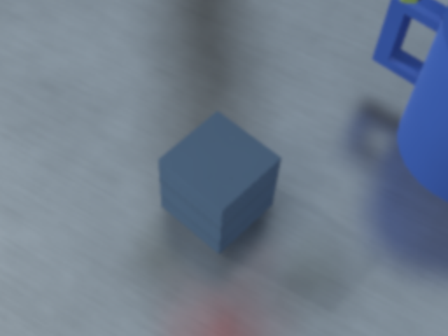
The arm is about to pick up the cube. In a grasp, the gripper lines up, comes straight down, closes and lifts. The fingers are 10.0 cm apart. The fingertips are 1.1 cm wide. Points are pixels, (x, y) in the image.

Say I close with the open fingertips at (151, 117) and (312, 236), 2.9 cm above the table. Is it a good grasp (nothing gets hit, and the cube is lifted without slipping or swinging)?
Yes
